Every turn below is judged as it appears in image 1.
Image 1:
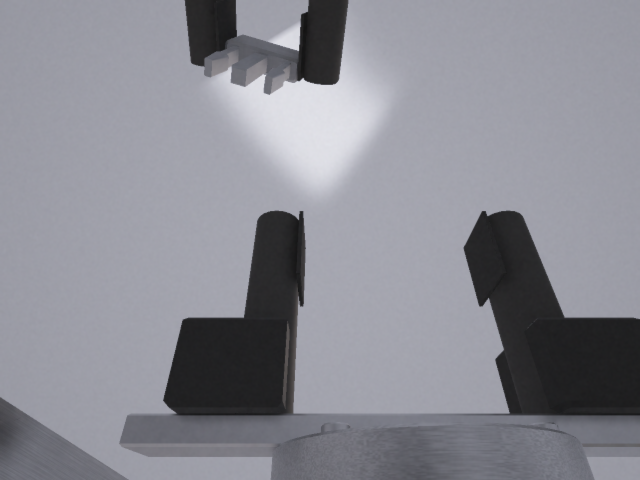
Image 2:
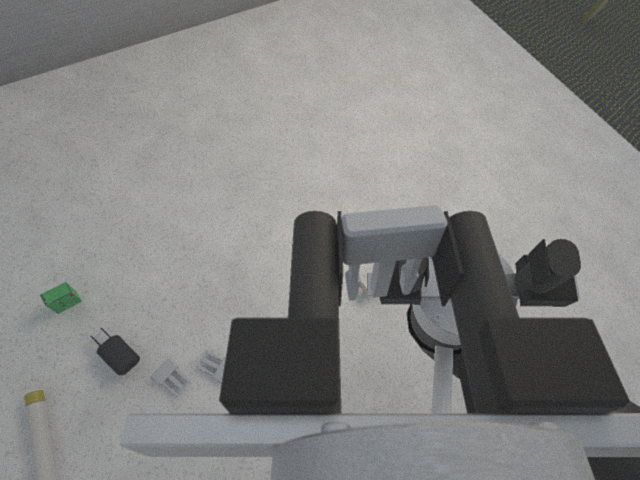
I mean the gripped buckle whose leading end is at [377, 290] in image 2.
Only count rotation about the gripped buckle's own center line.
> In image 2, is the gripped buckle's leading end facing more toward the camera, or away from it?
away

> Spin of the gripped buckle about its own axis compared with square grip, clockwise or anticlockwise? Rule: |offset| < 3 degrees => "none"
clockwise
